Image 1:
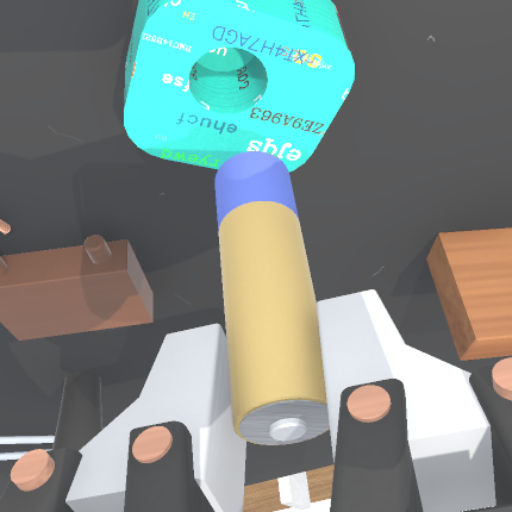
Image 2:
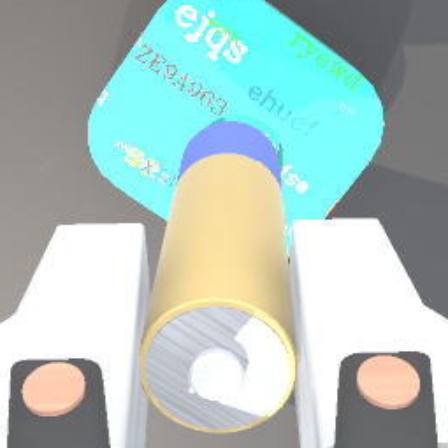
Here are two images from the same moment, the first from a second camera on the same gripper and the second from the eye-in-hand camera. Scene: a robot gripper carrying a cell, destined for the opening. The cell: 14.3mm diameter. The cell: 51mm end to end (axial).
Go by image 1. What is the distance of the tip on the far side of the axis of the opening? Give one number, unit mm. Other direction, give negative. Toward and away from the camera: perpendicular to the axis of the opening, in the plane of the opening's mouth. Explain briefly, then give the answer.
Image 1: tip at (252, 180), opening at (228, 82)
Image 2: tip at (230, 166), opening at (237, 160)
Let g be the gap along the axis, d the offset away from image 1's camera, and s the offset to the right in image 1
s ≈ 2.2 mm
In image 1 it looks 17.9 mm out along the axis: 0.61 g + 0.79 d - 0.01 s = 17.9
In image 2 it looks 0.9 mm out along the axis: 0.24 g - 0.94 d - 0.22 s = 0.9
Solving: g = 23.5 mm, d = 4.5 mm
Answer: +4.5

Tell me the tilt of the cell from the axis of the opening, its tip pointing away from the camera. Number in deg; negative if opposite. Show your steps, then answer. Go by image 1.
If it were straight, the cell would be seen about 47° from end-on
It's seen about 40° from end-on
Its back end leans 47 - 40 = 7° towards the camera, so its tip points away from the camera
Answer: +7

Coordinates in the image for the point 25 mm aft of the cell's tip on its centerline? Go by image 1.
(266, 281)

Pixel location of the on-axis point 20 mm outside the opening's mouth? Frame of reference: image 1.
(236, 151)

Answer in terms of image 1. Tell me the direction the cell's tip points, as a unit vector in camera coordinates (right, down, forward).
[-0.13, -0.76, 0.63]

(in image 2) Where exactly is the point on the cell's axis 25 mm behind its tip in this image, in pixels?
(225, 244)

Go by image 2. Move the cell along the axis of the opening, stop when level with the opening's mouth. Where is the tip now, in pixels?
(230, 132)

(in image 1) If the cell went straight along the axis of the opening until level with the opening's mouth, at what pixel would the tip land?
(241, 99)
